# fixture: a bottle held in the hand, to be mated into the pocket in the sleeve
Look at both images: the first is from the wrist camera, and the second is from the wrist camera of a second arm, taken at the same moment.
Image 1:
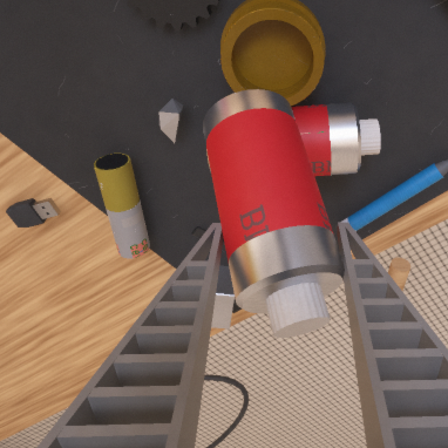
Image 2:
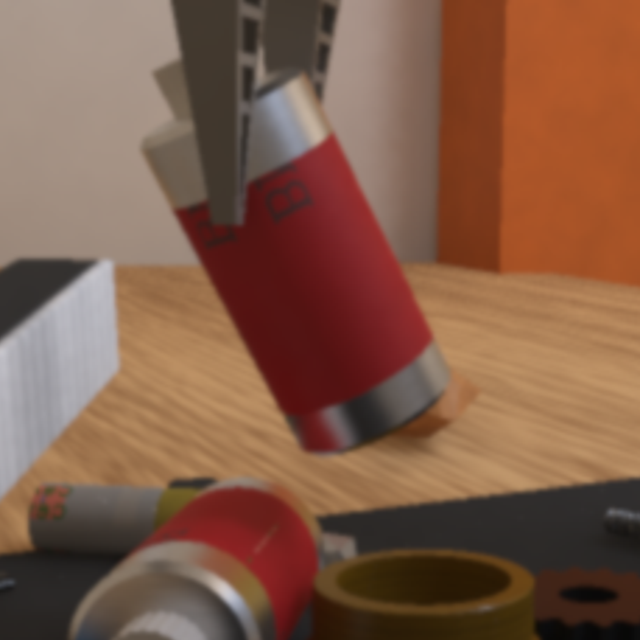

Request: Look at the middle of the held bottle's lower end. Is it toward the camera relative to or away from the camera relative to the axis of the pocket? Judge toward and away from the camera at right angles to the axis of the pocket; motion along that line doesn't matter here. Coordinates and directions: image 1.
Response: Away

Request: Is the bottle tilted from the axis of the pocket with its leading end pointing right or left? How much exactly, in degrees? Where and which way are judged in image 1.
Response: 16 degrees left

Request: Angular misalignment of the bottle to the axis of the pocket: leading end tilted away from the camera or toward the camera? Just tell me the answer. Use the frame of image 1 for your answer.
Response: Toward

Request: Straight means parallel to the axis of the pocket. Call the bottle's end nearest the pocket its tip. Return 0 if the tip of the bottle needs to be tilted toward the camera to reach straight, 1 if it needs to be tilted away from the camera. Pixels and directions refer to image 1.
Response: 1
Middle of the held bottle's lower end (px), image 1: (247, 118)
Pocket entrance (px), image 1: (272, 62)
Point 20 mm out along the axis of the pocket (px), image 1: (272, 76)
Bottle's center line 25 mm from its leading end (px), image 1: (259, 163)
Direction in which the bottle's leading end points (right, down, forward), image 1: [-0.26, -0.82, 0.51]
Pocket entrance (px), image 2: (424, 578)
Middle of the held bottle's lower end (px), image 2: (378, 414)
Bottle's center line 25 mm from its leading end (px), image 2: (332, 324)
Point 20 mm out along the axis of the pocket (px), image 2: (426, 495)
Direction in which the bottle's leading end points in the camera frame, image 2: [0.40, 0.87, 0.29]
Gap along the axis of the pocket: 36.8 mm
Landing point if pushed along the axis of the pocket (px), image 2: (376, 563)
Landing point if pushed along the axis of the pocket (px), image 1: (251, 87)
